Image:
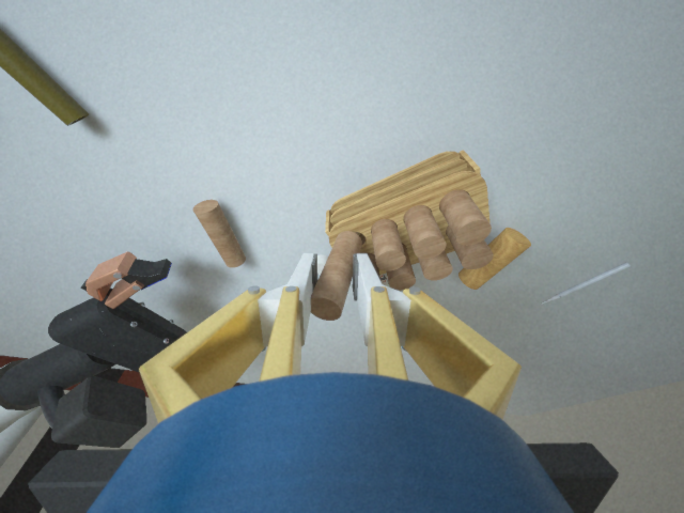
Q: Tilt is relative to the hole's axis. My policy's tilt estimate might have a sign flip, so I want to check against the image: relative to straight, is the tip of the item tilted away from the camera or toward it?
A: The tip is tilted away from the camera.
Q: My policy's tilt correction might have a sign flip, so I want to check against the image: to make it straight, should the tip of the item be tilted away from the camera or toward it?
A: The tip should be tilted toward the camera.
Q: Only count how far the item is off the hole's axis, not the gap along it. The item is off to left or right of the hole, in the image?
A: Left
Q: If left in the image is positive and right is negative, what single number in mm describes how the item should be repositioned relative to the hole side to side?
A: -3.3 mm
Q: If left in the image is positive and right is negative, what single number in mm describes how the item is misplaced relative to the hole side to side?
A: +3.3 mm
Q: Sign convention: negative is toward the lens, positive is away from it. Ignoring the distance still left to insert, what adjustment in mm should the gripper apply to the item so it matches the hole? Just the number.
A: 6.6
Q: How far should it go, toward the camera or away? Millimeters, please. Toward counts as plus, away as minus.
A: -6.6 mm
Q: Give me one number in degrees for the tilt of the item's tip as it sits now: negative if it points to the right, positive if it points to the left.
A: -14°
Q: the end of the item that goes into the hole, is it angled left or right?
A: right
